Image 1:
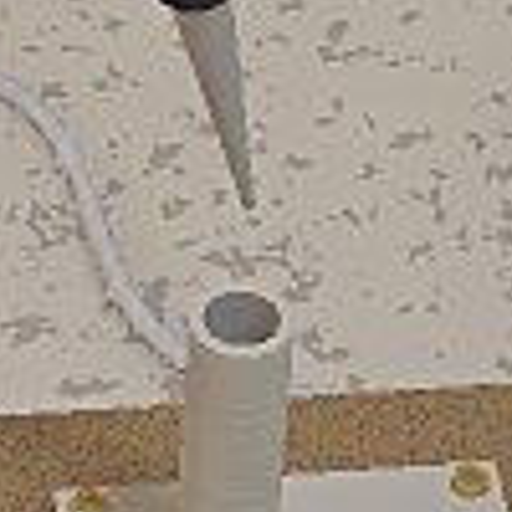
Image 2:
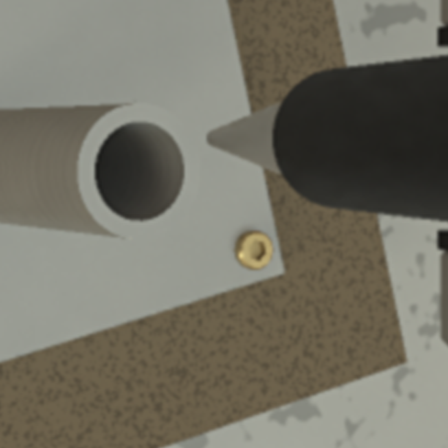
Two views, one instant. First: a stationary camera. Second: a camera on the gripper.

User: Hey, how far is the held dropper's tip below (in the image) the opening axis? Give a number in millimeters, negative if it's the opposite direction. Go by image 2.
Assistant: -4.0
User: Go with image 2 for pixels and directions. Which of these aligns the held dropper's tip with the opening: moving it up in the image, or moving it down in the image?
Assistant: Down
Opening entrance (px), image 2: (139, 171)
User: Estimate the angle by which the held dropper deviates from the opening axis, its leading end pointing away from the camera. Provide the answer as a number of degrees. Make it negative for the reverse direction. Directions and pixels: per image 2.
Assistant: 13.1
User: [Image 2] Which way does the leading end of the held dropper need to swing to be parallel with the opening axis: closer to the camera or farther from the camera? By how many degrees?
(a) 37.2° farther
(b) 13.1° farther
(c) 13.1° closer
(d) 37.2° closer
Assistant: c
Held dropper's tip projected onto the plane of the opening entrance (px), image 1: (242, 300)
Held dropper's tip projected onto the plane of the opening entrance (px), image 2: (137, 138)
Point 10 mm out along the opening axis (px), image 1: (245, 271)
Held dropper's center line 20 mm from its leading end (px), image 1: (225, 106)
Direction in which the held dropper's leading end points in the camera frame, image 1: [0.18, 0.81, 0.56]
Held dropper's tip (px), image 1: (249, 205)
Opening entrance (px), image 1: (241, 318)
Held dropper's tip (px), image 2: (214, 138)
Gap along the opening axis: 20.1 mm
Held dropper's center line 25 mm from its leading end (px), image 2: (279, 138)
